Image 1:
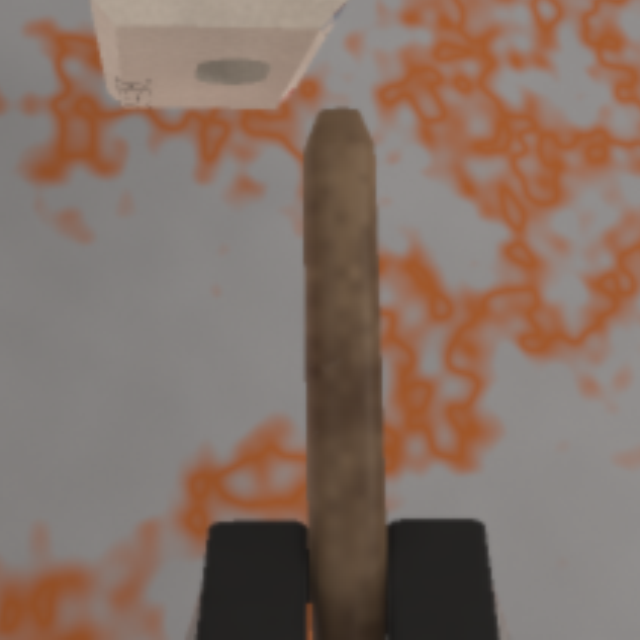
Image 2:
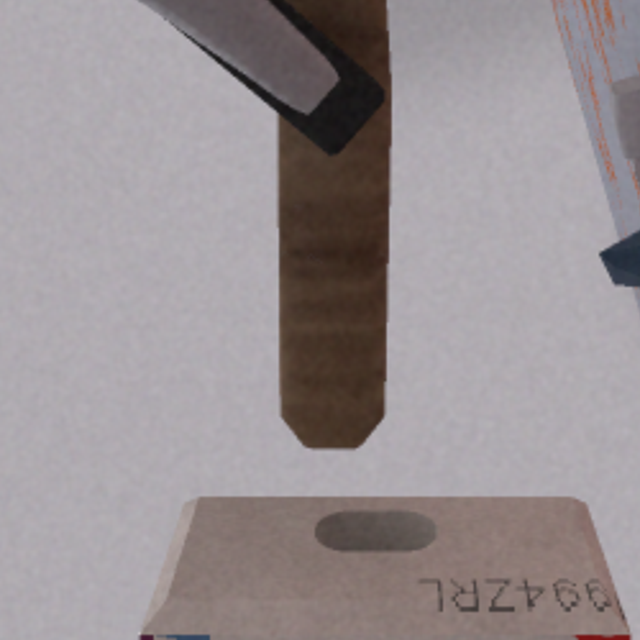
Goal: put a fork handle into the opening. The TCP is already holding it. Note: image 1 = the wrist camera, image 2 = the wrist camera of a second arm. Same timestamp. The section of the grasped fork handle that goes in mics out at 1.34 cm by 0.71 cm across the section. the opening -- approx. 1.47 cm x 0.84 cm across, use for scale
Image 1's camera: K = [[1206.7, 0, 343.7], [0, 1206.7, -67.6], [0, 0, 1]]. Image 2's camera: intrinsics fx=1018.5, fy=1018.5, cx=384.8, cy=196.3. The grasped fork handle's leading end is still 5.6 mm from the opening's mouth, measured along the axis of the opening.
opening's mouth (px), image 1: [232, 72]
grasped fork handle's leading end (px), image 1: [337, 113]
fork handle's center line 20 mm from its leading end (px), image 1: [341, 302]
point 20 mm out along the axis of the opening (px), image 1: [230, 251]
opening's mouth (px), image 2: [376, 530]
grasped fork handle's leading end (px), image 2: [332, 441]
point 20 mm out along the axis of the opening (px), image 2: [375, 377]
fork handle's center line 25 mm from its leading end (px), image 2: [333, 256]
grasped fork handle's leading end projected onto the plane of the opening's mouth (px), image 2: [332, 480]
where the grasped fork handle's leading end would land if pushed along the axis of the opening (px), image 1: [336, 63]
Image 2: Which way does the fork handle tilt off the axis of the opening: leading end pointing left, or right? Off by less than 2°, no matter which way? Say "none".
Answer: none
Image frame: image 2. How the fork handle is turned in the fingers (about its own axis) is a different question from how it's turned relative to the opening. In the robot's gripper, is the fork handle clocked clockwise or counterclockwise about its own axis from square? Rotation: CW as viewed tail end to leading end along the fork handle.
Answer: clockwise
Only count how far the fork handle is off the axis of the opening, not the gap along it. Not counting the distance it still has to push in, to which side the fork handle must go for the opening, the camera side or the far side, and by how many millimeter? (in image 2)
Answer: To the camera side, 11.4 mm.
